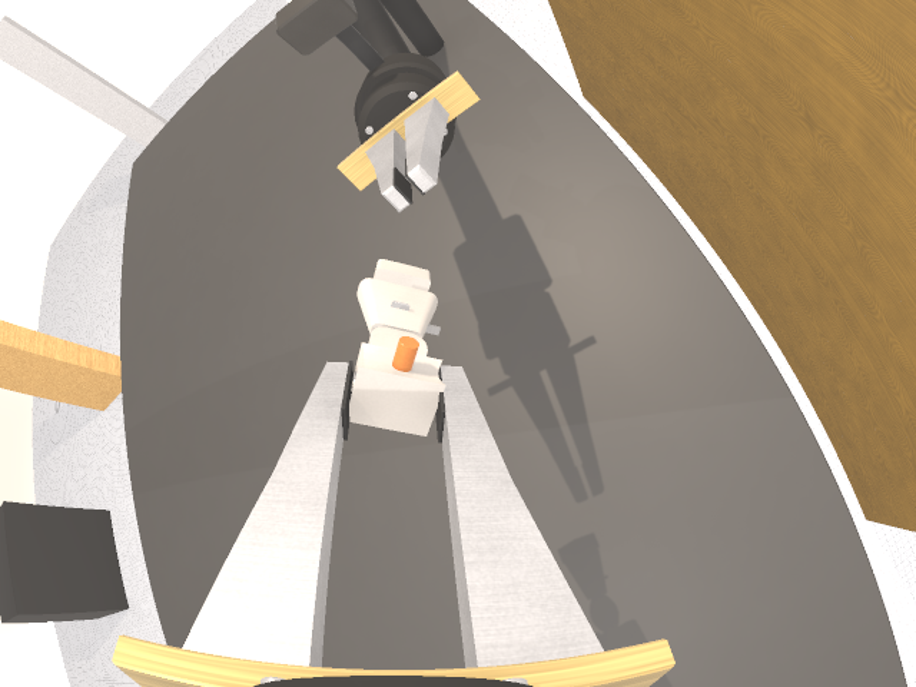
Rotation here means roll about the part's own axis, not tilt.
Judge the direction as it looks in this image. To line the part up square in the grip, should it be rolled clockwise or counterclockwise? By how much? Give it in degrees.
Counterclockwise, 12°

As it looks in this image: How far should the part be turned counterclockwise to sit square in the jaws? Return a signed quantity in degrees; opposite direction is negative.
12

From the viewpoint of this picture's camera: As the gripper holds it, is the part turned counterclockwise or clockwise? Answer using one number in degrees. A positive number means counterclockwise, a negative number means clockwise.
-12

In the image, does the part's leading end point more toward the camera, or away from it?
Away

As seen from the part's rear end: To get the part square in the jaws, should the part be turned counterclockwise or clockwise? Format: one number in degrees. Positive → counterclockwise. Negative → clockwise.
12
